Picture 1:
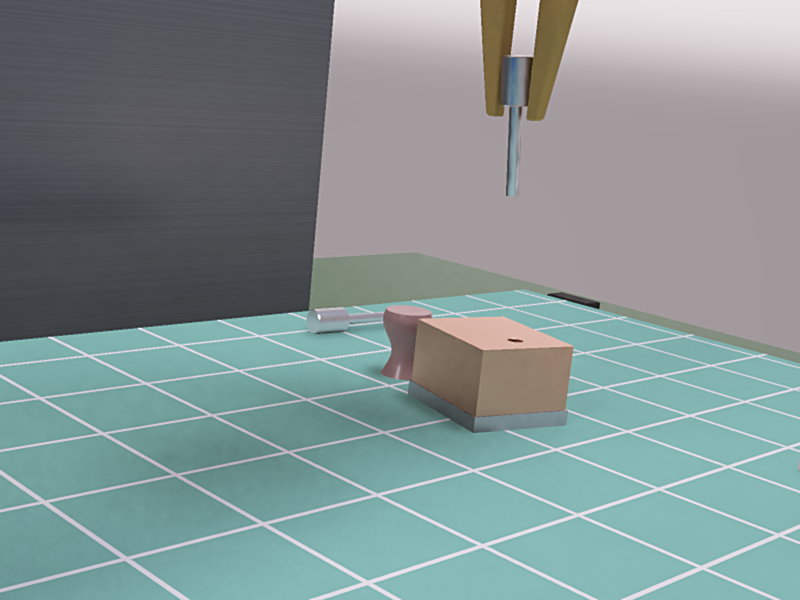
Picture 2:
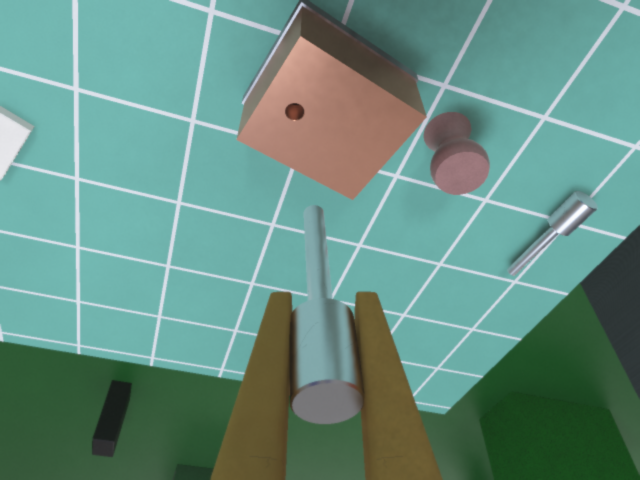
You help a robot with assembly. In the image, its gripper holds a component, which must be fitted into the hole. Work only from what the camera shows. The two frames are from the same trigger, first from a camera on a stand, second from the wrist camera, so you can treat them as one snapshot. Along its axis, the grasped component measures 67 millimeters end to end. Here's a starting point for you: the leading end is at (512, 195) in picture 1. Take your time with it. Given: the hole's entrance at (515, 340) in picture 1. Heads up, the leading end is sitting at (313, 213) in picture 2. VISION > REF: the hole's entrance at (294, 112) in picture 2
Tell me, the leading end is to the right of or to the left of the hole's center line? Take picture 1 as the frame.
Left
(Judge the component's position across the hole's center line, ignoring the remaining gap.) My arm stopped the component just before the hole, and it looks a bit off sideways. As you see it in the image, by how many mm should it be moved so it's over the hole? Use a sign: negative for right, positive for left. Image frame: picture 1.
-9.7 mm
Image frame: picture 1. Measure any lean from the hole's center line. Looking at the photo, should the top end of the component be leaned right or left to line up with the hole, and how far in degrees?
Right, 4°
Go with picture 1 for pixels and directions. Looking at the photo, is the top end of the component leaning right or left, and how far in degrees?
Left, 4°
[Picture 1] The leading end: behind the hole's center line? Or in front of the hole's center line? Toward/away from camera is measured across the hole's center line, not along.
In front
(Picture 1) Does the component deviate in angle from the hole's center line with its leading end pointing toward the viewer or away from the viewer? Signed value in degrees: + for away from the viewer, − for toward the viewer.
3
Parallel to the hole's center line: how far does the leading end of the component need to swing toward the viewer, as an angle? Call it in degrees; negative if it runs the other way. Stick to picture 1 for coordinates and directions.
3
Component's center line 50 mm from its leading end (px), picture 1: (516, 91)
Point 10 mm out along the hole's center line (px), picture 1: (517, 321)
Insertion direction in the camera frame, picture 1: [-0.10, 0.97, 0.20]
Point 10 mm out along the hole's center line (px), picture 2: (294, 124)
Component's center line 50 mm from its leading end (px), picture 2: (323, 340)
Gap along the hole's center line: 72.1 mm
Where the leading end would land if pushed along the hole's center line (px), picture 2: (314, 100)
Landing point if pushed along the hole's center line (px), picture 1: (495, 338)
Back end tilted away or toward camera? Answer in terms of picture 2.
toward
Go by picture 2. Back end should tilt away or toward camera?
away
